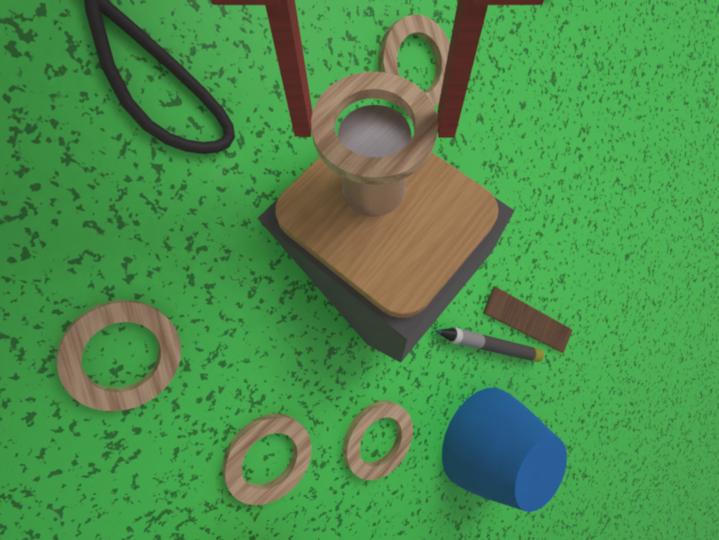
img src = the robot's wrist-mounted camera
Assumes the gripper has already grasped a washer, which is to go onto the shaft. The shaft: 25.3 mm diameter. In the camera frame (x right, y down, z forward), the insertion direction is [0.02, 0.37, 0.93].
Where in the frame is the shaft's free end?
(374, 134)
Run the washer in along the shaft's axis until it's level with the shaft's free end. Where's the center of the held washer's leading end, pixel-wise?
(374, 139)
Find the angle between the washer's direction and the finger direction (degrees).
2
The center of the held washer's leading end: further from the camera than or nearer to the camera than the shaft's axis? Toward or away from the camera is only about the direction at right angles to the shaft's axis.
Nearer
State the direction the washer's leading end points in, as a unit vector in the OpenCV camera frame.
[-0.01, 0.36, 0.93]
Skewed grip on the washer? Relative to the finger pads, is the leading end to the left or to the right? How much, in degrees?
2° left
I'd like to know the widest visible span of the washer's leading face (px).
123
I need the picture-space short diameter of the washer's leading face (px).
103
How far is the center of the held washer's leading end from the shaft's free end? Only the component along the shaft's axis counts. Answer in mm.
4 mm
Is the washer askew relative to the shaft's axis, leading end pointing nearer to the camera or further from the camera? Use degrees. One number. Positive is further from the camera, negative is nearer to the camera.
1
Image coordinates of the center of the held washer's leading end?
(374, 131)
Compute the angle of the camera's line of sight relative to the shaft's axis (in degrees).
37
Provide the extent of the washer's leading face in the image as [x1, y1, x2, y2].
[312, 81, 435, 185]
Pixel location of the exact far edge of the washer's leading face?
(374, 81)
